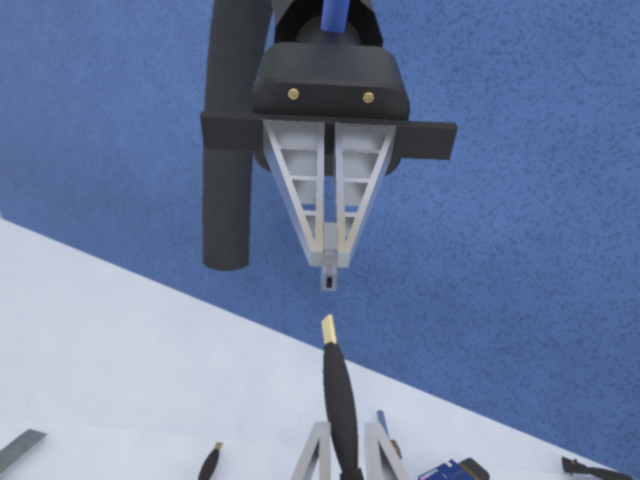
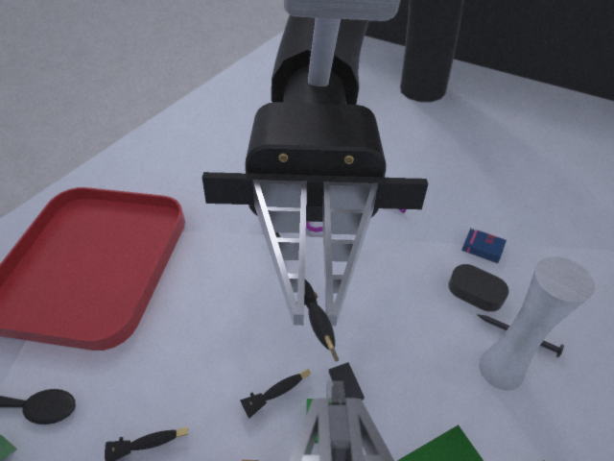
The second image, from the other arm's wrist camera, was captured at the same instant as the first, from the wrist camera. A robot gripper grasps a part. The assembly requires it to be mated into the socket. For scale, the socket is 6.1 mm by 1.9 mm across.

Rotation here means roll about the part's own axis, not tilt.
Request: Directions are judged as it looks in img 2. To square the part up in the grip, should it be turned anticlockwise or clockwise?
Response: clockwise

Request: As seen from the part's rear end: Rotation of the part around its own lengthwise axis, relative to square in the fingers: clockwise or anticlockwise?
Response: clockwise

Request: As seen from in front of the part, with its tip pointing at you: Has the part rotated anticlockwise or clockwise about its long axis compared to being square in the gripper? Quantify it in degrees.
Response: 24° anticlockwise
